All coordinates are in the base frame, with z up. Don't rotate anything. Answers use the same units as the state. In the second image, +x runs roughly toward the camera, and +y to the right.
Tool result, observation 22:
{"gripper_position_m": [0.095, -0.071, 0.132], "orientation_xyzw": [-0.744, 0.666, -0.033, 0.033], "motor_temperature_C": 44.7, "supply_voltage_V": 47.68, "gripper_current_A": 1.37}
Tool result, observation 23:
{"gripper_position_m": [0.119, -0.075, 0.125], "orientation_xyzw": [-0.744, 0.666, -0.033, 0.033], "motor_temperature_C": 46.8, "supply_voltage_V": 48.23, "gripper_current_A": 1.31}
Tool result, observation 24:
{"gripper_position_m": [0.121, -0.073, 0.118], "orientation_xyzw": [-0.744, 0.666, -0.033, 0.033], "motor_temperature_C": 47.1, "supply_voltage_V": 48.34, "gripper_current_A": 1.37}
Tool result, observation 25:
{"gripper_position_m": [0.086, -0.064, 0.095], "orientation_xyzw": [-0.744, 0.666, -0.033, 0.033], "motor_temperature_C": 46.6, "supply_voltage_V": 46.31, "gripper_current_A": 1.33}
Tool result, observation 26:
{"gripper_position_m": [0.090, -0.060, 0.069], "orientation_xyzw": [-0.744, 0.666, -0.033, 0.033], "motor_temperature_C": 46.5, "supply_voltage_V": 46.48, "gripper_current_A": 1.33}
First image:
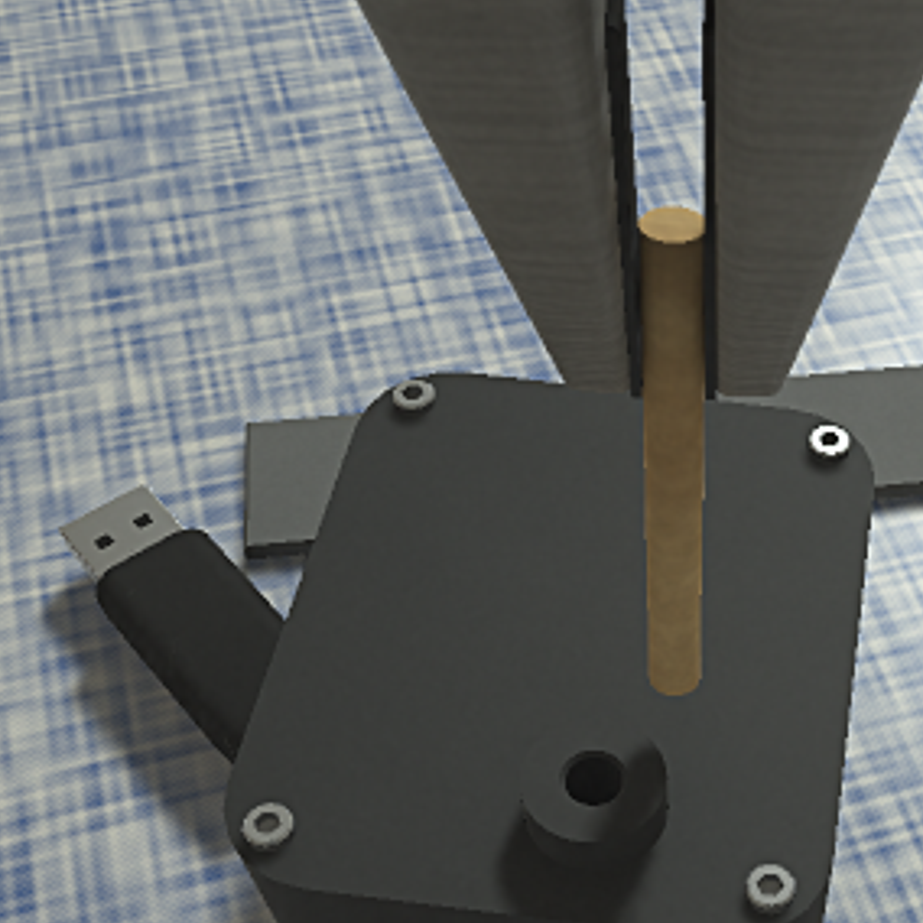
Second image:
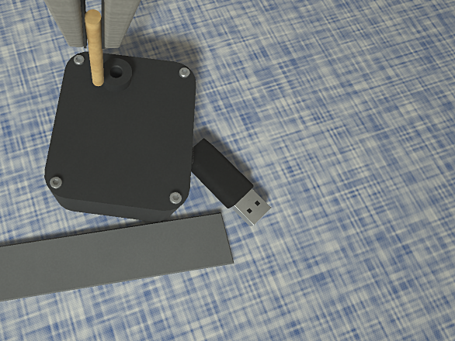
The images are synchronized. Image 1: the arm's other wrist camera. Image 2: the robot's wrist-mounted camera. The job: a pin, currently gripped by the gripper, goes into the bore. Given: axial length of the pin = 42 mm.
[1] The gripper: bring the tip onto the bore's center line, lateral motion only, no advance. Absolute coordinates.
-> [0.082, -0.054, 0.069]

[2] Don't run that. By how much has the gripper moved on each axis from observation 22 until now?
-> [-0.005, 0.011, -0.063]
